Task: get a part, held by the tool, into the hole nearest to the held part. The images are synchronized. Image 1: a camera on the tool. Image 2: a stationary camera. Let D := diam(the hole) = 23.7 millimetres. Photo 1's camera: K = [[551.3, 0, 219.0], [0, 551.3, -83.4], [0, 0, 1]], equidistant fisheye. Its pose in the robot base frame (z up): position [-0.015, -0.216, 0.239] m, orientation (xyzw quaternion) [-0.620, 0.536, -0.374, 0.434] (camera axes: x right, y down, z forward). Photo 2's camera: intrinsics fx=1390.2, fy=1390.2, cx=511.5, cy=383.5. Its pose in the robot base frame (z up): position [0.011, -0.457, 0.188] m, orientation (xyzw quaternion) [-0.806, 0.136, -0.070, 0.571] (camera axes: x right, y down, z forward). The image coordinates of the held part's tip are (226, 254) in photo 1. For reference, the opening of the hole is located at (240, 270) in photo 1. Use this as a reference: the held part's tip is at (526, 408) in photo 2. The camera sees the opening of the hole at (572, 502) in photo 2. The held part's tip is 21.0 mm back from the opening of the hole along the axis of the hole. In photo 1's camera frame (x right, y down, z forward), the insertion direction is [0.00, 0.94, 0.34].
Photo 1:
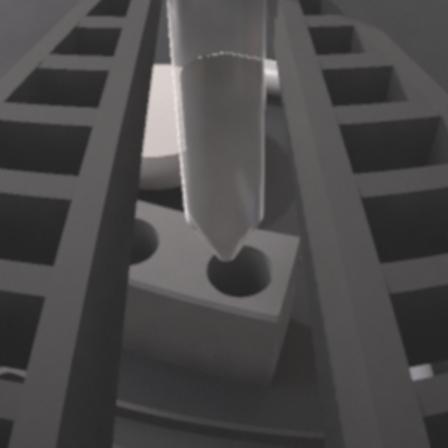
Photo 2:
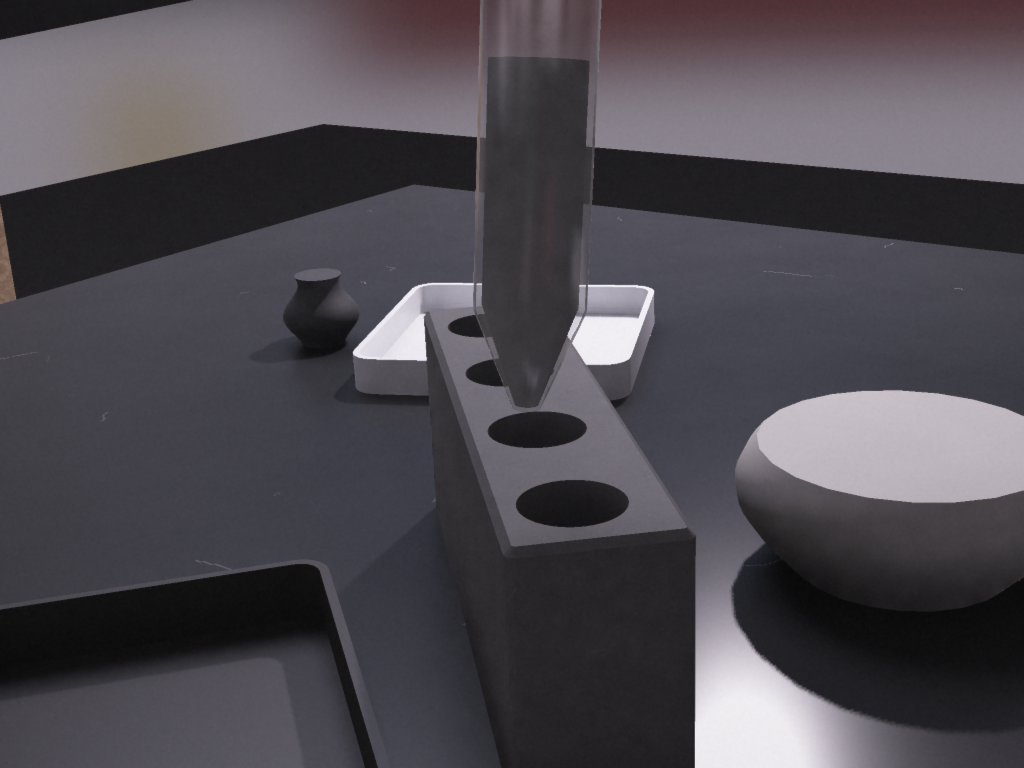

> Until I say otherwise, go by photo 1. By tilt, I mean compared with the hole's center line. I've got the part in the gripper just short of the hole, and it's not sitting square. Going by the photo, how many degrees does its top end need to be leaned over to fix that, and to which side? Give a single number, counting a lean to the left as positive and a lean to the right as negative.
-2°
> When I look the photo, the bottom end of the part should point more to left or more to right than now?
left
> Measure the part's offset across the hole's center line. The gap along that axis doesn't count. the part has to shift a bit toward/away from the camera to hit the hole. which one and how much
away, 7.5 mm
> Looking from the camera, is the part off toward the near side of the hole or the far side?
Near side
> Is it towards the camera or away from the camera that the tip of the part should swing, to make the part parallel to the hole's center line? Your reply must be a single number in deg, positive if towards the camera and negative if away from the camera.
-5
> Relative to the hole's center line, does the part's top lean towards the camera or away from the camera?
Away
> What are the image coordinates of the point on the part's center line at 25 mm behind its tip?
(224, 201)
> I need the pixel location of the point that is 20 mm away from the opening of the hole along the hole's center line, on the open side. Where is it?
(241, 238)
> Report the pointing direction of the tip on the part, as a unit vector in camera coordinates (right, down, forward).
[0.03, 0.97, 0.25]
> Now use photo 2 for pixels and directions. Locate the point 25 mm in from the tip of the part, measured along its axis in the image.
(530, 288)
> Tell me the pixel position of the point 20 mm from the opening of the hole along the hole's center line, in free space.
(569, 413)
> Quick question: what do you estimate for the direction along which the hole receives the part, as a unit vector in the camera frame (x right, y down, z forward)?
[0.04, 0.94, 0.34]
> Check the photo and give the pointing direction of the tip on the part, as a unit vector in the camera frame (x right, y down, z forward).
[-0.03, 0.96, 0.27]
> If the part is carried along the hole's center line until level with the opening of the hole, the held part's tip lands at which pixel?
(530, 501)
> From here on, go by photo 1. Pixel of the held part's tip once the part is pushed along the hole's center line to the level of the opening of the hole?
(225, 287)
